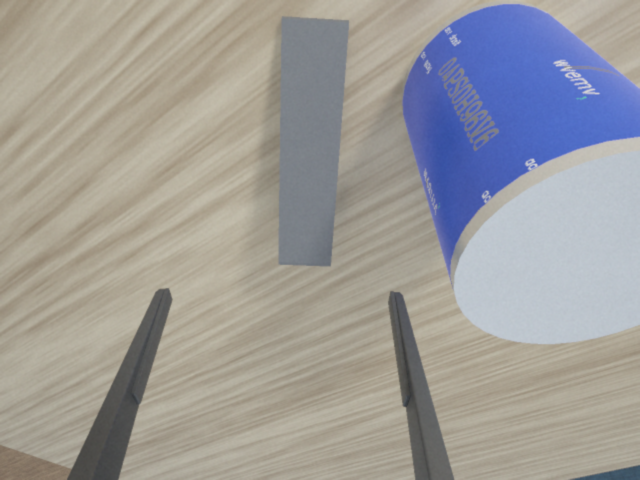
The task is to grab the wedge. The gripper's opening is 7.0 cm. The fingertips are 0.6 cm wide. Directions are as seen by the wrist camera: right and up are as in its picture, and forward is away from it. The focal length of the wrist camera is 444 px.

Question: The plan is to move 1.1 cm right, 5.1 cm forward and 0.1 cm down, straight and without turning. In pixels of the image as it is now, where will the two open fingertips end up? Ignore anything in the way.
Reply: [236, 282] and [397, 284]

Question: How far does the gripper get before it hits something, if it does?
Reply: All the way

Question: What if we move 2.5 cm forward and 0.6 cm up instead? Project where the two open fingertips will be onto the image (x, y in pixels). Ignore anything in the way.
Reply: [193, 268] and [378, 271]

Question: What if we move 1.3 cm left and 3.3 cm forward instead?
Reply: [167, 283] and [343, 285]

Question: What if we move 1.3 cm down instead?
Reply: [171, 333] and [388, 335]

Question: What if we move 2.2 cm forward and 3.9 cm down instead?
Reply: [191, 390] and [379, 392]
